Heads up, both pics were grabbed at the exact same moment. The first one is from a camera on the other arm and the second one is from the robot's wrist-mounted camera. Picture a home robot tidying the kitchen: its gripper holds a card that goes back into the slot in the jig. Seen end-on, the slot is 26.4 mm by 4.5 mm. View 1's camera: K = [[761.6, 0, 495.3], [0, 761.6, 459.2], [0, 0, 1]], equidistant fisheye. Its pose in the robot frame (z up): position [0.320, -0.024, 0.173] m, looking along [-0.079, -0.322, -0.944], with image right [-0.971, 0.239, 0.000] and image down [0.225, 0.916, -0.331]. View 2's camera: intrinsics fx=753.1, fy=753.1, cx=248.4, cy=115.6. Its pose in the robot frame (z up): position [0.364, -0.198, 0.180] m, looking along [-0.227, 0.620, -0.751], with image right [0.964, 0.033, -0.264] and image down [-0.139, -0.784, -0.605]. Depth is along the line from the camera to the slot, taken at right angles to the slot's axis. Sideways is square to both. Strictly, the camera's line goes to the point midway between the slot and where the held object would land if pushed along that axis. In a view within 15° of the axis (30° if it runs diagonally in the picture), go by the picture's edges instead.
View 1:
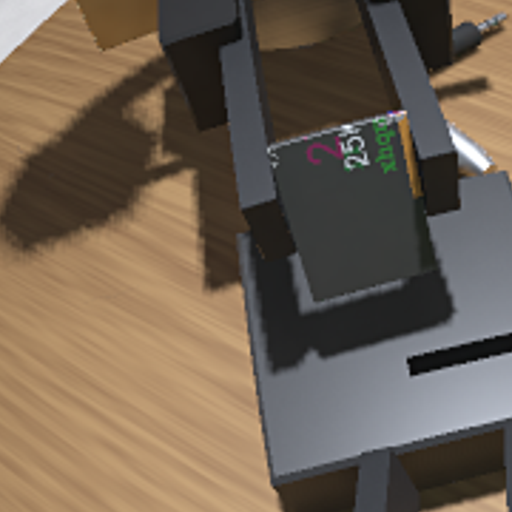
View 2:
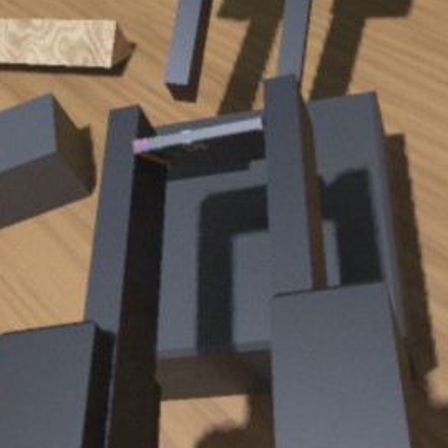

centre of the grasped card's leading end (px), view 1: [375, 284]
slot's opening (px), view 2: [198, 169]
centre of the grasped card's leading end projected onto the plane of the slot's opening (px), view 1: [386, 326]
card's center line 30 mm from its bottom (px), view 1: [338, 138]
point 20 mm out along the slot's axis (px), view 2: [170, 121]
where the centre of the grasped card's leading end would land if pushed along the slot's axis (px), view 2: [259, 198]
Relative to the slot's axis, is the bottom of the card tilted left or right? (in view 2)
right
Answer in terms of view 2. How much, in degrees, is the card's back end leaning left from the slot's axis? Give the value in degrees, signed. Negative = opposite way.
10
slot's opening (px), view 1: [471, 351]
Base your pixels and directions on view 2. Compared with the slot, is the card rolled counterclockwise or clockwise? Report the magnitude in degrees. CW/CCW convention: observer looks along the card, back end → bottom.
counterclockwise, 2°
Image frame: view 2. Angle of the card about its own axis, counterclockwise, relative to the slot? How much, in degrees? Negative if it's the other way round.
2
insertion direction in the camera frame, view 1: [0.00, 0.33, 0.94]
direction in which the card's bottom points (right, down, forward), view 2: [0.23, 0.19, 0.95]
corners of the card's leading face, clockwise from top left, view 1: [313, 298], [435, 265], [437, 270], [314, 304]
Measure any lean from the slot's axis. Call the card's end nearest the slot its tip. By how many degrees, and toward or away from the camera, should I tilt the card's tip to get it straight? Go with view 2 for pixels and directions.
25 degrees, toward the camera.
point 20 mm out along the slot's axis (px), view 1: [468, 300]
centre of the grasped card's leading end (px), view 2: [240, 158]
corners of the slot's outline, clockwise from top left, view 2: [148, 169], [250, 154], [249, 169], [147, 184]
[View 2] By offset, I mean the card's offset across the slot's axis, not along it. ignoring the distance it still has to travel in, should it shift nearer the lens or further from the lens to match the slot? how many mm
further from the lens, 16.1 mm
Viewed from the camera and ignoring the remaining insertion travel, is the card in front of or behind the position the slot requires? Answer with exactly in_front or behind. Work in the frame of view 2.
in_front
